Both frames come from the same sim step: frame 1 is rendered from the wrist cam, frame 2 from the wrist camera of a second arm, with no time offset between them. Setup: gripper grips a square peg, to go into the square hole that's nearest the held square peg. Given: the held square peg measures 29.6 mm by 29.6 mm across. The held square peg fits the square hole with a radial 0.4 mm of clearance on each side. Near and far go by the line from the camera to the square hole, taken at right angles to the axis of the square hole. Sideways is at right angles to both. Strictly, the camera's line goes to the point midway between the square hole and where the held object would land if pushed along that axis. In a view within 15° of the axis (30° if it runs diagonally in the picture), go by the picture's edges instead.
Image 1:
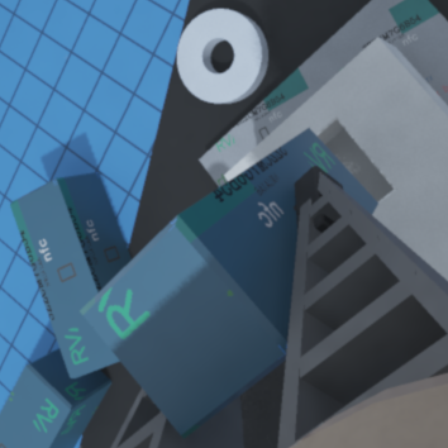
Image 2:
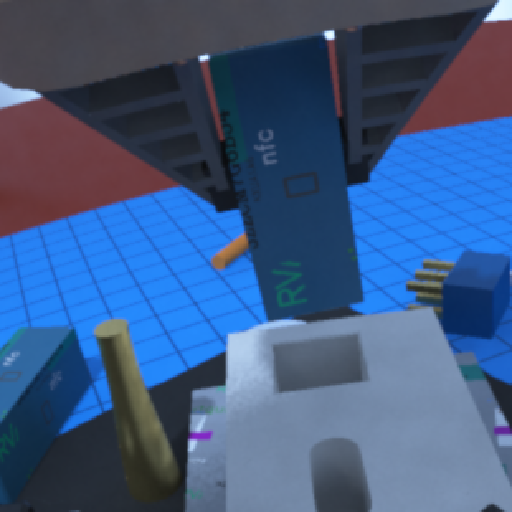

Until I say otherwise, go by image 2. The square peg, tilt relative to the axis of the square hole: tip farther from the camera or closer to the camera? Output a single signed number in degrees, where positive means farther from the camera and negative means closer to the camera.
8

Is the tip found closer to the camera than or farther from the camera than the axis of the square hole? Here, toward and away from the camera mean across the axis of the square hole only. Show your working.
Image 2: tip at [310, 286], square hole at [318, 360]
Image 1: tip at [309, 195], square hole at [331, 181]
Let g be the gap along the axis, d the offset away from image 2's camera, and s the offset to the right in image 2
s ≈ 0.3 mm
In image 2 it looks 23.2 mm out along the axis: 0.85 g + 0.52 d = 23.2
In image 1 it looks 1.5 mm across the axis (down is positive): -0.96 d - 0.29 s = 1.5
Solving: g = 28.3 mm, d = -1.7 mm
Answer: Closer

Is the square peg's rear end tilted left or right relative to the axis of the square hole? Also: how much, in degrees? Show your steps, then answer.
Tip at [310, 286]
50 mm back along its center line: [283, 142]
If it were straight, that would be at [295, 132]
The difference has a component of 13.1 px left
At about 3.55 px/mm, that's 13.1 / 3.55 = 3.7 mm
Its rear end leans asin(3.7 / 50) = 4° that way, so its tip points right
Answer: 4° left
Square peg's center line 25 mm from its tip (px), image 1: [283, 222]
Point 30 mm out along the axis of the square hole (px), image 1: [303, 192]
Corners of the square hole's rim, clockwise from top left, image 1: [273, 173], [336, 119], [393, 189], [326, 243]
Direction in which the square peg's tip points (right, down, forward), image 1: [0.33, -0.15, 0.93]
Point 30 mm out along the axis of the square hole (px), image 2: [309, 279]
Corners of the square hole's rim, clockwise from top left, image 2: [271, 344], [357, 332], [370, 379], [275, 392]
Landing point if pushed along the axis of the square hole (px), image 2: [319, 363]
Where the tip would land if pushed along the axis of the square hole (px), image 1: [335, 184]
